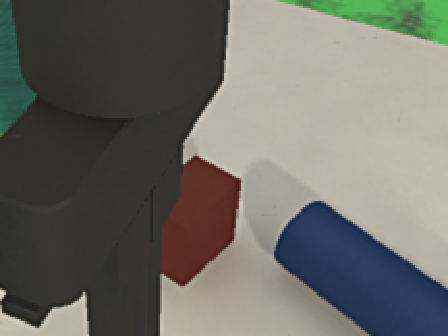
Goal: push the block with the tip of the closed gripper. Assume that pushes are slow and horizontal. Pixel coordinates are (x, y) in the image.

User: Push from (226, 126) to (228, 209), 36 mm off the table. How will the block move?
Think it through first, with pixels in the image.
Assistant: In the image, it goes mostly down.
The center of mass is at (189, 220). Projected to the push's height, it's at (190, 202).
The push's line passes right of the center of mass.
Pushing down, right of the center of mass, turns it clockwise.
Answer: It slides, and turns clockwise by about 35° (seen from above).
